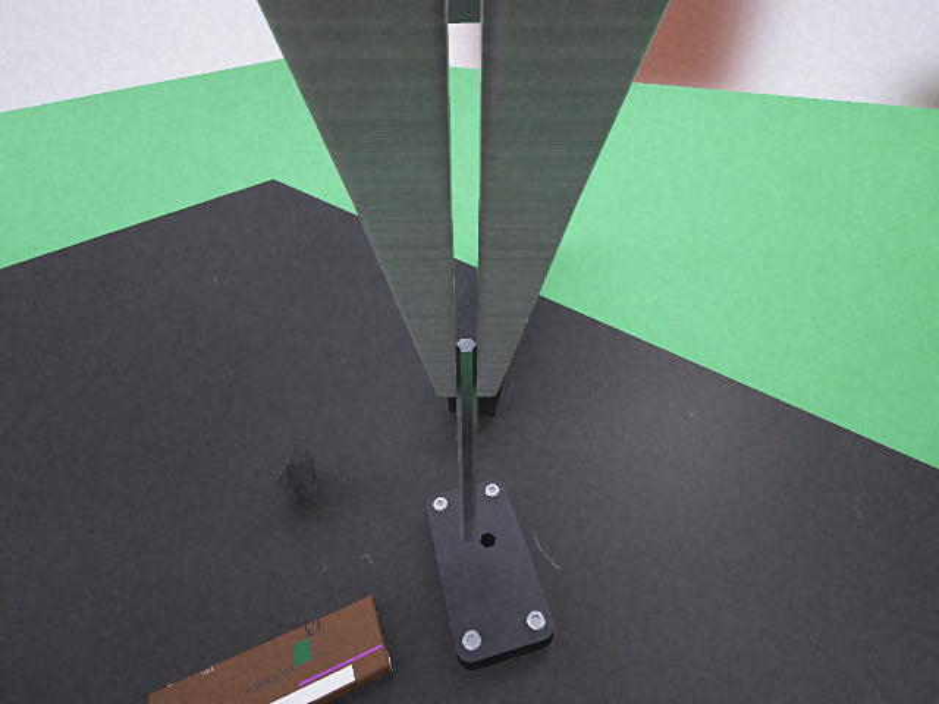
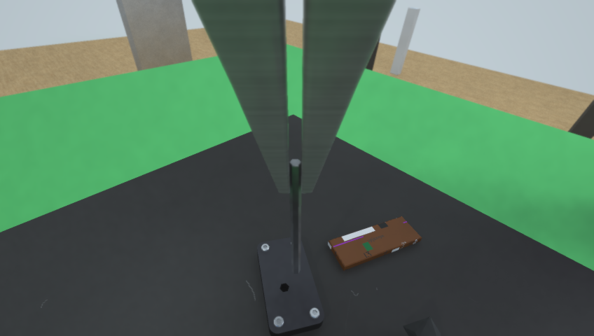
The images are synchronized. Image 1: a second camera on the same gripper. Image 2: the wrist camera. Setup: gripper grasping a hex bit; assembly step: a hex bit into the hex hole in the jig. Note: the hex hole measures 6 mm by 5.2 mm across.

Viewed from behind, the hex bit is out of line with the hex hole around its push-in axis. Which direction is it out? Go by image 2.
Clockwise
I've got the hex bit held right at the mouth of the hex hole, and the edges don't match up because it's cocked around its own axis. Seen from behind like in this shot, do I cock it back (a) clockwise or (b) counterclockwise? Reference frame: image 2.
b
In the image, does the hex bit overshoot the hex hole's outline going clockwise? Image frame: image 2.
Yes.
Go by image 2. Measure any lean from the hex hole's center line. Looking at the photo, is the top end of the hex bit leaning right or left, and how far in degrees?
Left, 4°
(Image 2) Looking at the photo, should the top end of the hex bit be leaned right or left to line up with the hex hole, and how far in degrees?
Right, 4°
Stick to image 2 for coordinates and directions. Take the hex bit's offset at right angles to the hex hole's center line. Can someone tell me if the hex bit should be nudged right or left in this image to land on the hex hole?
It should be nudged left.
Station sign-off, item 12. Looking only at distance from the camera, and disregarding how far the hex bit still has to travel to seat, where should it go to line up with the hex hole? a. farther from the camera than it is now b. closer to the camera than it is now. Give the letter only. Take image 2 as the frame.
b
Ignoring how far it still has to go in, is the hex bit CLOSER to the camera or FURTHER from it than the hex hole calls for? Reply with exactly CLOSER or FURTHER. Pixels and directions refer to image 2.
FURTHER
